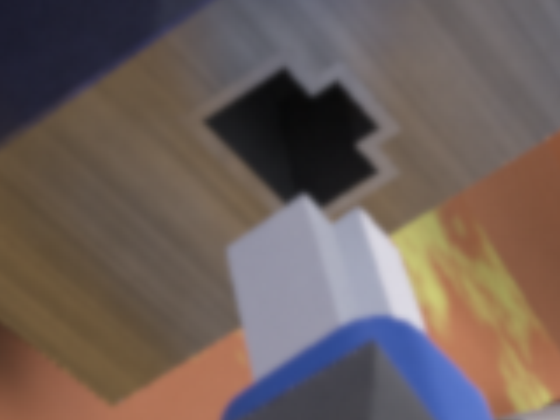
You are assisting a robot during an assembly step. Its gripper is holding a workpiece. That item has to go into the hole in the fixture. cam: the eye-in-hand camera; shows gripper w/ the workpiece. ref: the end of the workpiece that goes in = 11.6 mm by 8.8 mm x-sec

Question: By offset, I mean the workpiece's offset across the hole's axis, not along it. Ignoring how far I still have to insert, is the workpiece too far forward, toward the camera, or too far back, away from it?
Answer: It's too far back.
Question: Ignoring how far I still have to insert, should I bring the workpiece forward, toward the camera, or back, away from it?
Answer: I should bring it forward.
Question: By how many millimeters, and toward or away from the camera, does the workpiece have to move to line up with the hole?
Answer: 4 mm toward the camera.
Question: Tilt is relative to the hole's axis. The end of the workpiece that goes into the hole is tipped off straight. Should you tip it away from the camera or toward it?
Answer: toward
